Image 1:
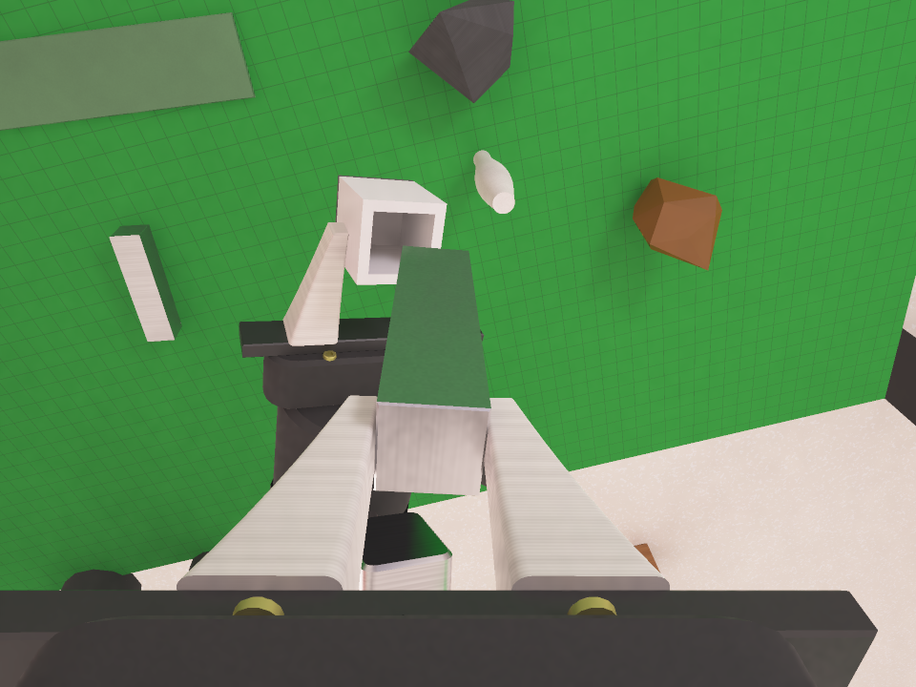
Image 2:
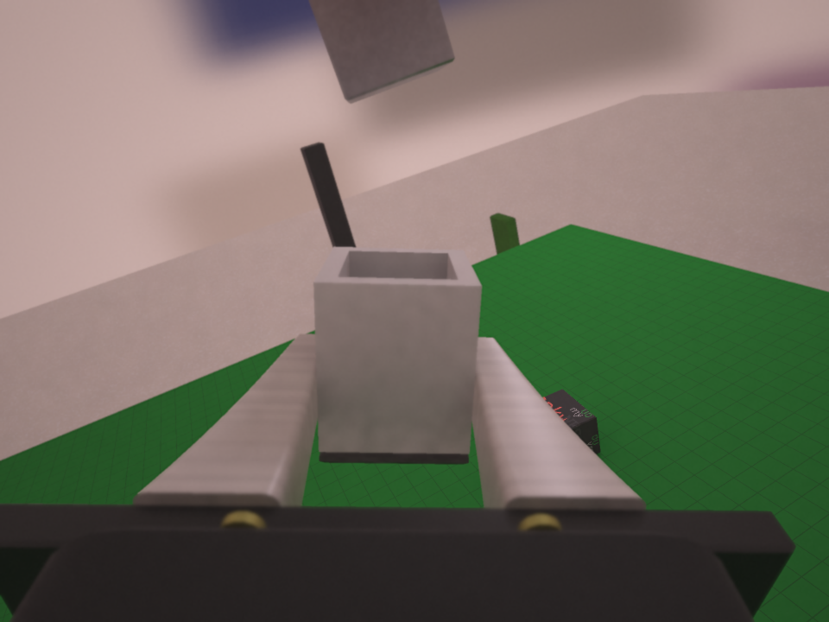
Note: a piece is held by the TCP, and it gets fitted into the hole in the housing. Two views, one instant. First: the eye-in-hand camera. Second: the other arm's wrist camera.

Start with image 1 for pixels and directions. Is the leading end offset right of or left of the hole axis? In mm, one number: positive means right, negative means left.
-0.9
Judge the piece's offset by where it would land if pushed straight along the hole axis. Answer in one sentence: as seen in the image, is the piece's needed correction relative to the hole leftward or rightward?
Its needed correction is rightward.
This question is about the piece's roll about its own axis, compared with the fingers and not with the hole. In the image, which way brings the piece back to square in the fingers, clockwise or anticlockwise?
anticlockwise
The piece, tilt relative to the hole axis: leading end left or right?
right
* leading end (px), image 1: (433, 278)
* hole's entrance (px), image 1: (401, 244)
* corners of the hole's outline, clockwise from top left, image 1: (373, 211), (435, 214), (427, 274), (368, 274)
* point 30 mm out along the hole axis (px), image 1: (434, 276)
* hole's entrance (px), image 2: (398, 264)
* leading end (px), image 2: (397, 84)
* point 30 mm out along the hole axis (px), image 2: (402, 95)
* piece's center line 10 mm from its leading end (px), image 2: (376, 22)
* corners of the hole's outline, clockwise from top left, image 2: (349, 250), (448, 253), (458, 279), (337, 277)
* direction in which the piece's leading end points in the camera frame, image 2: [0.33, 0.88, 0.35]
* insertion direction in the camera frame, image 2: [-0.03, 0.95, 0.32]
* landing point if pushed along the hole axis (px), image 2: (393, 263)
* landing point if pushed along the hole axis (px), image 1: (399, 243)
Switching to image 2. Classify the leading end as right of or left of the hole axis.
left
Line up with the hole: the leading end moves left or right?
right
